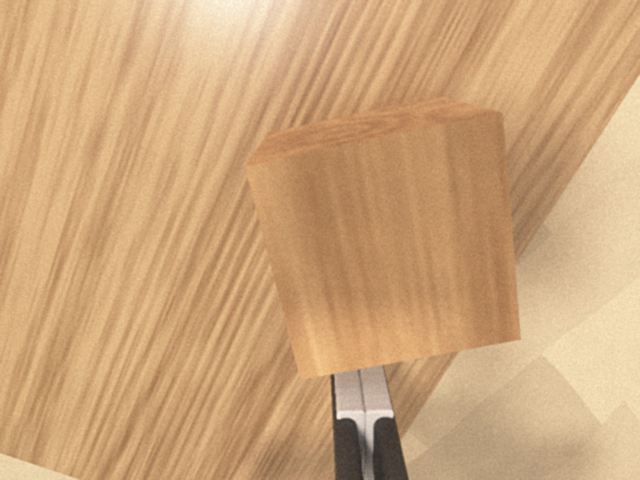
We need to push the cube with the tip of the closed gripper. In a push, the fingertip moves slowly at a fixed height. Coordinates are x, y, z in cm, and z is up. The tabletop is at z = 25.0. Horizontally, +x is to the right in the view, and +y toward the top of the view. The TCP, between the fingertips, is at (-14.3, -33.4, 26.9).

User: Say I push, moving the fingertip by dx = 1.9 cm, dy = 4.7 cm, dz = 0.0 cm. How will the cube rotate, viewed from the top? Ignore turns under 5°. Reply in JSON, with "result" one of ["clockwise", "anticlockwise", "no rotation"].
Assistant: {"result": "anticlockwise"}

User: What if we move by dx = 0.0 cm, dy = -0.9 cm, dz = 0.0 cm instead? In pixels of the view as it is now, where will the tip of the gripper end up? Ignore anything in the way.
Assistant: (354, 385)

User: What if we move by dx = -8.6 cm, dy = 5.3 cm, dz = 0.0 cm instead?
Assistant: (60, 206)

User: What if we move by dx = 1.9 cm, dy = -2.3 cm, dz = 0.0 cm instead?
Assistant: (409, 419)

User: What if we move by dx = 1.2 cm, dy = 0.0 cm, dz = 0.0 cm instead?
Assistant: (392, 362)
